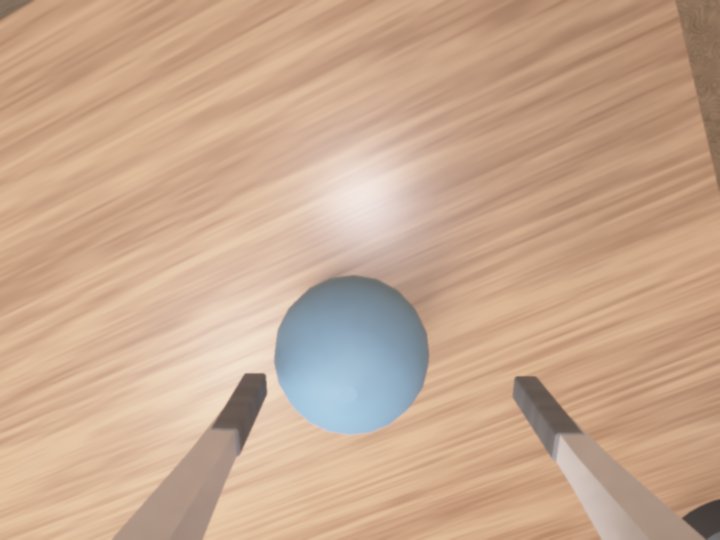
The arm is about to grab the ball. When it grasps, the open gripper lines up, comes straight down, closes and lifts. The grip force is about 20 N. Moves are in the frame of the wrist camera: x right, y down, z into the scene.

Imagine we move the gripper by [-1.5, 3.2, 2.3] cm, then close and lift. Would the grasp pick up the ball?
No.
